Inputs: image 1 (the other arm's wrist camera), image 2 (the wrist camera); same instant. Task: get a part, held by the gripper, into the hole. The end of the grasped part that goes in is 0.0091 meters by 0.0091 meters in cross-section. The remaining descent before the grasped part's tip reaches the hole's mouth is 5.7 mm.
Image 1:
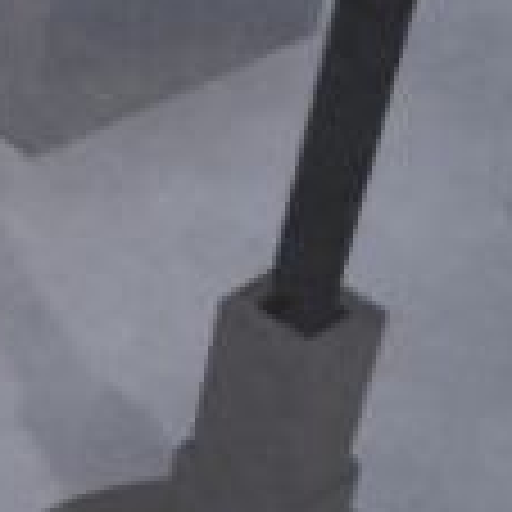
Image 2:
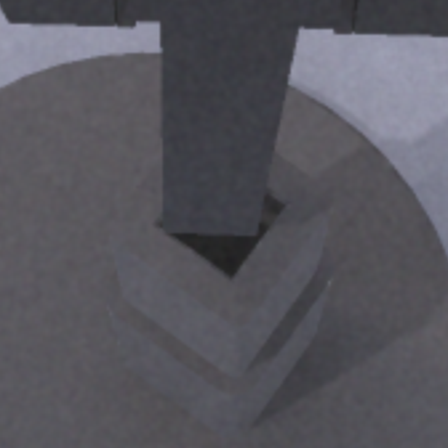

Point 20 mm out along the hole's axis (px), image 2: (223, 154)
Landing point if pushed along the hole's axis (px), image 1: (297, 312)
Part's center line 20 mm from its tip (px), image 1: (335, 154)

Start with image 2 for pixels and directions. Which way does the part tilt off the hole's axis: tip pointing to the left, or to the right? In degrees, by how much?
Left, 1 degree
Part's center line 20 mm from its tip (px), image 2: (216, 129)

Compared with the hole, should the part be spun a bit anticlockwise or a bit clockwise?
clockwise

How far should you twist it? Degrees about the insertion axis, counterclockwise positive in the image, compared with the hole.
-34
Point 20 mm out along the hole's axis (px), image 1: (331, 188)
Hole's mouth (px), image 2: (222, 214)
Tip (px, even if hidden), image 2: (211, 190)

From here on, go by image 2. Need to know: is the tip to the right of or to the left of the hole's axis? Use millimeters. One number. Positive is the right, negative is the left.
-1

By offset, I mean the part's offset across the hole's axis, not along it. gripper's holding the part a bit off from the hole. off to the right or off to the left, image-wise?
to the left
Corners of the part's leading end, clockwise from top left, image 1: (277, 256), (336, 268), (332, 302), (272, 290)

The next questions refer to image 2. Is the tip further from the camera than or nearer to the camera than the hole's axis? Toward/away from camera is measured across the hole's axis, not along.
Further

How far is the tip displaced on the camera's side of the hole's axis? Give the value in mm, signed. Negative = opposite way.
-1
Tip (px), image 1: (304, 279)
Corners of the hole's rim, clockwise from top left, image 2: (212, 153), (286, 204), (232, 277), (157, 224)

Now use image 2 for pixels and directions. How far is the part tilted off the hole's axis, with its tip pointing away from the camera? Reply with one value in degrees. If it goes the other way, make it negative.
1

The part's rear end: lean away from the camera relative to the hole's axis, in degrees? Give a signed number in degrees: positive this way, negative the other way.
-1
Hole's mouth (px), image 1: (303, 308)
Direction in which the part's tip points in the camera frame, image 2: [-0.04, 0.39, 0.92]
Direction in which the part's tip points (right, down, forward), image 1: [-0.10, 0.74, 0.67]
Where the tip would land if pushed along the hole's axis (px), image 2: (211, 206)
